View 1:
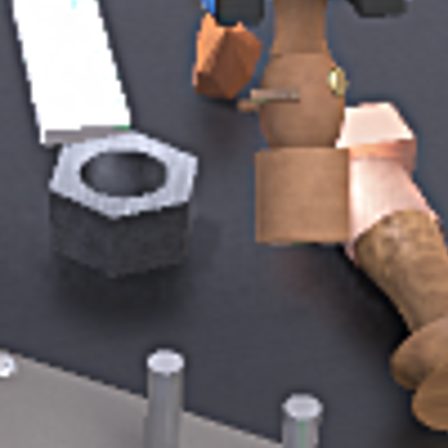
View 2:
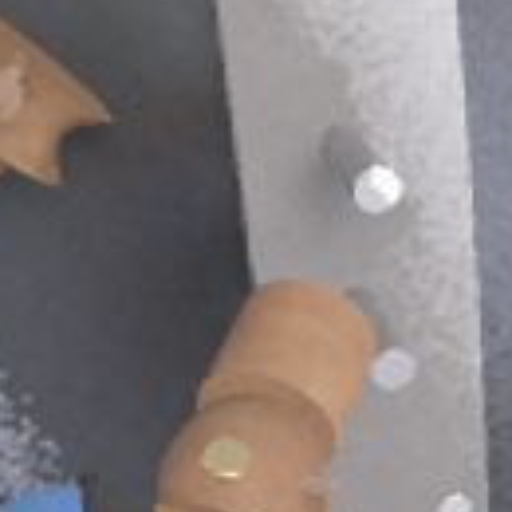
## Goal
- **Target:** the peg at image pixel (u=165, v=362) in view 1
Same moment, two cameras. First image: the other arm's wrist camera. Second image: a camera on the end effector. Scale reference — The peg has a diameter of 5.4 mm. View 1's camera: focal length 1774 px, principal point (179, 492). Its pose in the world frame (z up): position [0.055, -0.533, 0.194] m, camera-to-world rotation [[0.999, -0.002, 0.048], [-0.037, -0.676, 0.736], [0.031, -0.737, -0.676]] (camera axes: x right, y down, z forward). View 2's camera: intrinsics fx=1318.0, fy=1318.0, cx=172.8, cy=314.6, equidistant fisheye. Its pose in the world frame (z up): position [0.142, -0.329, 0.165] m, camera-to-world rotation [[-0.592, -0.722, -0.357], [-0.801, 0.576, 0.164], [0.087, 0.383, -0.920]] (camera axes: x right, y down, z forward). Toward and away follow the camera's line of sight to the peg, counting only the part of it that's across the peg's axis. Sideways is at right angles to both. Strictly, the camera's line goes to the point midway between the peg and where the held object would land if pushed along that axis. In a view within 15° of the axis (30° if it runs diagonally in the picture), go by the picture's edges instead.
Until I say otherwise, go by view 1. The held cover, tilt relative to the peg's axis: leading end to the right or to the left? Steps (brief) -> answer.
Leading end at (304, 243)
30 mm back along its center line: (300, 34)
If it were straight, that would be at (321, 59)
The difference has a component of 18.2 px to the left
At about 7.13 px/mm, that's 18.2 / 7.13 = 2.6 mm
Its rear end leans asin(2.6 / 30) = 5° that way, so its leading end points to the right
=> right
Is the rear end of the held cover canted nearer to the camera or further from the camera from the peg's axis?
further
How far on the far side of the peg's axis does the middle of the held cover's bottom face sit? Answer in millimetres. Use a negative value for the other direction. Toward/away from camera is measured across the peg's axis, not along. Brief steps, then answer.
View 1: leading end at (304, 243), peg at (165, 362)
View 2: leading end at (310, 329), peg at (393, 369)
Let g be the gap along the axis, d the offset away from view 1's camera, and s the offset to the right in view 1
s ≈ 19.6 mm
In view 1 it looks 18.1 mm out along the axis: 0.78 g + 0.62 d - 0.03 s = 18.1
In view 2 it looks -5.3 mm across the axis (right is positive): -1.0 d - 0.01 s = -5.3
Solving: g = 19.9 mm, d = 5.1 mm
=> 5.1
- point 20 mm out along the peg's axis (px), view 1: (169, 253)
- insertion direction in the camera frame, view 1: [-0.03, 0.74, 0.68]
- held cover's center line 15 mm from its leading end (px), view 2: (259, 438)
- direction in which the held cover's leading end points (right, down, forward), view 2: [0.39, -0.67, 0.63]
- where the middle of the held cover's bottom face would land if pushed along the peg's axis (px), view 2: (279, 261)
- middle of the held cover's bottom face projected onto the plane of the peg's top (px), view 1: (294, 349)
